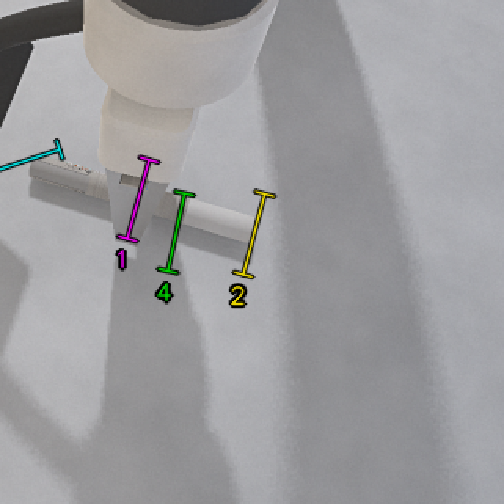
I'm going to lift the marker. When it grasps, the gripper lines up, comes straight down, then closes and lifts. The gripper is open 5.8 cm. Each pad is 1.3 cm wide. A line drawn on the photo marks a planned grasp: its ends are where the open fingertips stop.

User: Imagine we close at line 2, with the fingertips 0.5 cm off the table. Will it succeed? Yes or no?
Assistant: Yes
